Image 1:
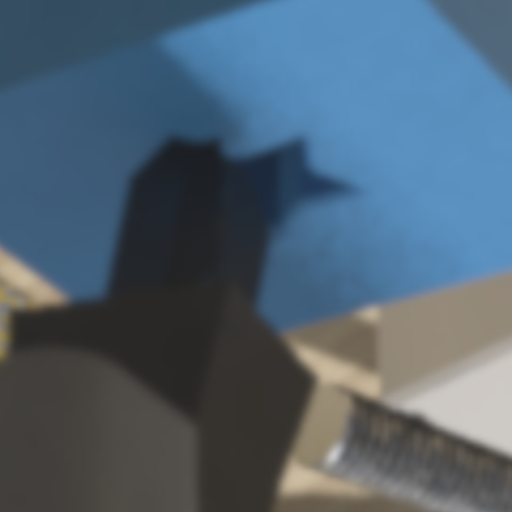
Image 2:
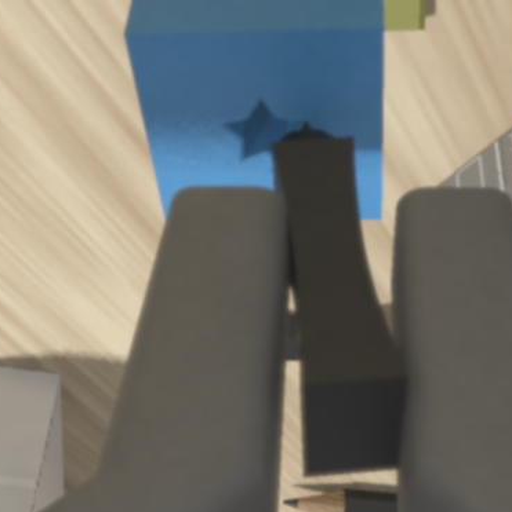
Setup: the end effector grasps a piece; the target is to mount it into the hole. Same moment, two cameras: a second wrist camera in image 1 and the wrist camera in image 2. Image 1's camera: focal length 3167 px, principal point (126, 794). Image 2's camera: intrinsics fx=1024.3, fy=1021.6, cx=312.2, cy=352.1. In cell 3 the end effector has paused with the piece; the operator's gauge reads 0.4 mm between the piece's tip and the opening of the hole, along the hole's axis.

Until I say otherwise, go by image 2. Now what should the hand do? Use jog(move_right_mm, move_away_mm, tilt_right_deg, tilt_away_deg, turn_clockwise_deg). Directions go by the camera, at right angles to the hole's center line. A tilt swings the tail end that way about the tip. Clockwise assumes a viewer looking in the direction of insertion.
jog(-3.4, 0.6, -6, 9, -2)
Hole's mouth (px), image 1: (259, 187)
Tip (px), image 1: (203, 155)
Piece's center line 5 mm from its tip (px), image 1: (176, 286)
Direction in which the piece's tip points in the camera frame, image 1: [0.18, -0.92, 0.34]
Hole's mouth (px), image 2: (264, 135)
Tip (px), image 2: (305, 135)
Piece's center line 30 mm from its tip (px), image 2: (348, 400)
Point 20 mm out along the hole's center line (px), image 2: (249, 321)
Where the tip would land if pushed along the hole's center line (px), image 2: (305, 132)
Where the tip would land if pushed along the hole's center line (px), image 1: (203, 145)
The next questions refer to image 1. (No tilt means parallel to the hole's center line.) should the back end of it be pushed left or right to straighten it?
right
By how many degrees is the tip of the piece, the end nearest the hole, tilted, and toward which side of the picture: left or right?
10° to the right
